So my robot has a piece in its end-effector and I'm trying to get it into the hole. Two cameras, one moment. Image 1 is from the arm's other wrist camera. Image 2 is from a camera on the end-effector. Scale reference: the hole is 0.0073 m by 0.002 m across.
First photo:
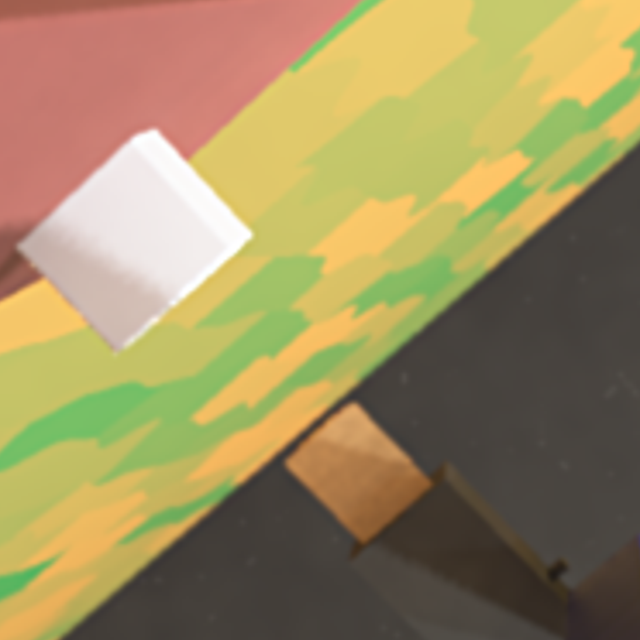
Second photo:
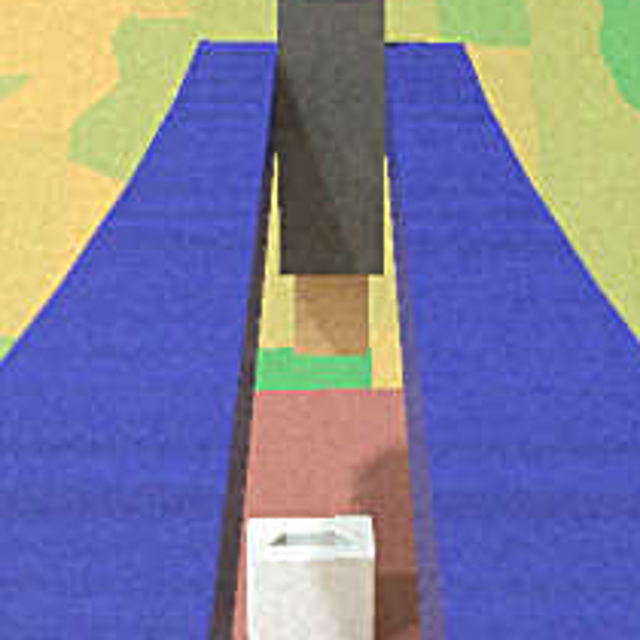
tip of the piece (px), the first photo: (319,430)
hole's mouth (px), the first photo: (184,293)
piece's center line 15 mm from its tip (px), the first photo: (462,576)
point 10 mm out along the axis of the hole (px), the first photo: (288,405)
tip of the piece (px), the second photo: (331,352)
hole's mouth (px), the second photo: (311,538)
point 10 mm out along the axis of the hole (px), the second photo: (311,435)
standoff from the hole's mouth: 13.2 mm
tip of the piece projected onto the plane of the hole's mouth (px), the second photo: (330,482)
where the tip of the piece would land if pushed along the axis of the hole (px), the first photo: (190,292)

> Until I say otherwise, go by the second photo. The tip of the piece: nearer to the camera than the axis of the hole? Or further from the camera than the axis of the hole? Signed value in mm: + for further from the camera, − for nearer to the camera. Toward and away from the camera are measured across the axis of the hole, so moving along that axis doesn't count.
7.9

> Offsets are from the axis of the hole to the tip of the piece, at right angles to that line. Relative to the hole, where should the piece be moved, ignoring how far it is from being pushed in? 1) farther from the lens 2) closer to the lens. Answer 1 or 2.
2

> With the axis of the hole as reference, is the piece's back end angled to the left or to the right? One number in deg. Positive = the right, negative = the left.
0

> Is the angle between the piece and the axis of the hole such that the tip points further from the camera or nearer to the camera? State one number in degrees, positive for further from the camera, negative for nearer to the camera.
-4

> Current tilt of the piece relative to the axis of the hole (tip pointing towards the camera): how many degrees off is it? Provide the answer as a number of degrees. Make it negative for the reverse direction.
4

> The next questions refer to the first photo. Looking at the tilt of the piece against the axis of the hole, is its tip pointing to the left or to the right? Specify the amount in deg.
1° left

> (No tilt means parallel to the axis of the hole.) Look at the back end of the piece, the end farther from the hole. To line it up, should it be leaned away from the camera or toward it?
Toward it

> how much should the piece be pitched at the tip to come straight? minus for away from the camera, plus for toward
-4°
